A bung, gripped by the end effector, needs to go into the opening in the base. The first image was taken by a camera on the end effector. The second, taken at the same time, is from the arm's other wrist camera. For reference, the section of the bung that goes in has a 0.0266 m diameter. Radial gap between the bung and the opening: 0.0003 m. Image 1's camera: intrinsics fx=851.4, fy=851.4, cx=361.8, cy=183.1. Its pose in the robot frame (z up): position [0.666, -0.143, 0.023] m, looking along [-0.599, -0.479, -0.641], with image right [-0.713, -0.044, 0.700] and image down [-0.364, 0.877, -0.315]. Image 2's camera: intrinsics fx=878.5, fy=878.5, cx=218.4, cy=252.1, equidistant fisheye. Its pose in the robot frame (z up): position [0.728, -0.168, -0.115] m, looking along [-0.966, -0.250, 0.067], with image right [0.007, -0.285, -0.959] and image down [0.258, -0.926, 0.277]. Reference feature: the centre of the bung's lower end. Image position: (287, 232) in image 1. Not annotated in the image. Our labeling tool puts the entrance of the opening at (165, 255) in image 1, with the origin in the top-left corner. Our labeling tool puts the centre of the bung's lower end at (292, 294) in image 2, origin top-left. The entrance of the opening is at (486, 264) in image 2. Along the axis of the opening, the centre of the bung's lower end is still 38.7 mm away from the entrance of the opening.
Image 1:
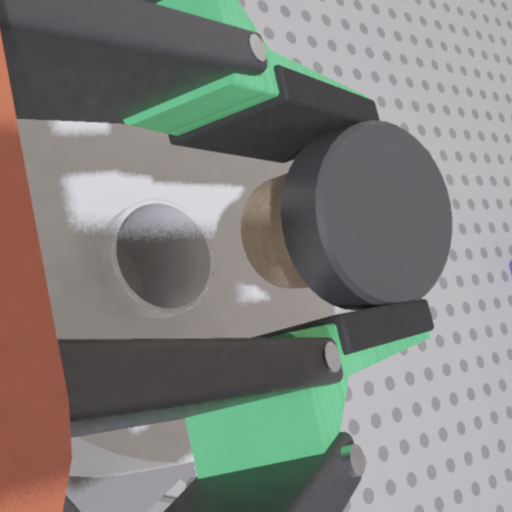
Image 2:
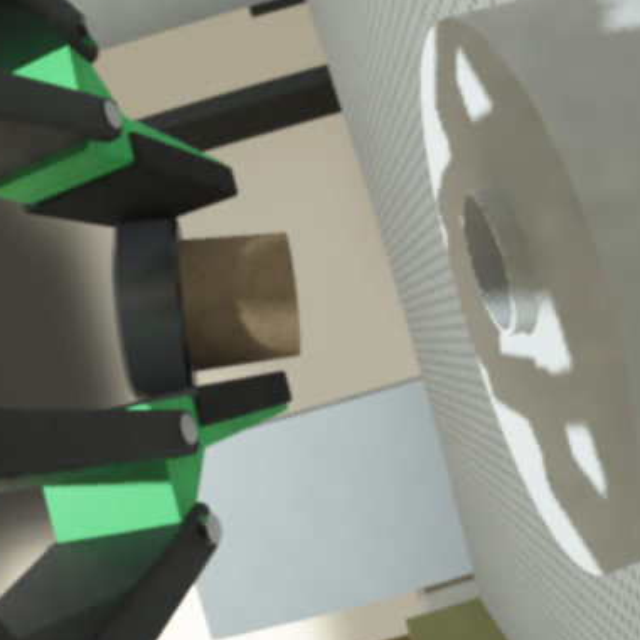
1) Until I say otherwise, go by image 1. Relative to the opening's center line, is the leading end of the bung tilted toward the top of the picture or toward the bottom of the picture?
up

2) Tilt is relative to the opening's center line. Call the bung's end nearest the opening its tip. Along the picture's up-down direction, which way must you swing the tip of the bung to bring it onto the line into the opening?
Downward

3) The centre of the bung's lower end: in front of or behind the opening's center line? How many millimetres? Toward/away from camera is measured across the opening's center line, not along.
4.2 mm behind

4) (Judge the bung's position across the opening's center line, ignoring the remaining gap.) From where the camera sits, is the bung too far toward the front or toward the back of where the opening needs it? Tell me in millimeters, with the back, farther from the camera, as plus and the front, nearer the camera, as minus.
+4.2 mm

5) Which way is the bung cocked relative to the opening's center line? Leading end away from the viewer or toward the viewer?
away

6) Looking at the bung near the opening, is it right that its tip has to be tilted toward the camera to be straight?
Yes
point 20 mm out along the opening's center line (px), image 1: (212, 232)
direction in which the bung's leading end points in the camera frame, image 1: [-0.67, 0.16, 0.72]
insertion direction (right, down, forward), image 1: [-0.70, 0.32, 0.64]
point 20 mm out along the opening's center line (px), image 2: (391, 292)
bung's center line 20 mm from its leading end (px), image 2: (193, 305)
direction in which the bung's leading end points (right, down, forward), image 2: [0.99, -0.11, -0.01]
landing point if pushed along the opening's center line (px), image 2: (473, 241)
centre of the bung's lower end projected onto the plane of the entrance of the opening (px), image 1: (189, 274)

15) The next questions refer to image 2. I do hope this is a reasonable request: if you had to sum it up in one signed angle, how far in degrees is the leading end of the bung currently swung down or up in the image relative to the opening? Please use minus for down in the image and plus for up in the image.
-9°

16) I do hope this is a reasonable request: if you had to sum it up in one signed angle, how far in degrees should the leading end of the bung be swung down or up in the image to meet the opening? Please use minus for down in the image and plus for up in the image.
+9°

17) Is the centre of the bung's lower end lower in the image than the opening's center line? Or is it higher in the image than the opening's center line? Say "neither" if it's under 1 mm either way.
higher
